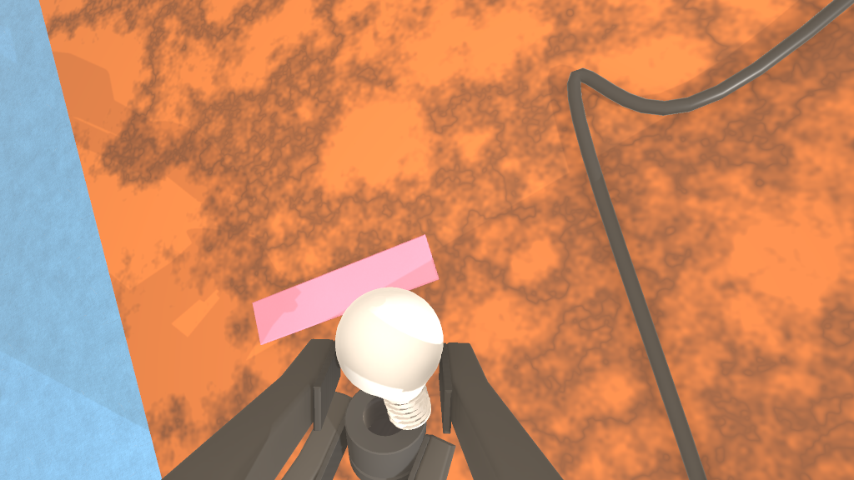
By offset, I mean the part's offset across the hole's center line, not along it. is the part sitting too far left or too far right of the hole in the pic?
too far right
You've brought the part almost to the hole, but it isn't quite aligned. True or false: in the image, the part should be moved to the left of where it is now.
True
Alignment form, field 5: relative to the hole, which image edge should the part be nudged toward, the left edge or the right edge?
Left edge
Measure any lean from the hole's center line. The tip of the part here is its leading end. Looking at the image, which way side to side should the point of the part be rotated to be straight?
Left
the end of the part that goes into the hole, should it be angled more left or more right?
left
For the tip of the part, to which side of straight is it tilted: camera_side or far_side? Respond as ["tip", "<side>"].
["tip", "camera_side"]
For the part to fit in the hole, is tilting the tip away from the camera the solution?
Yes
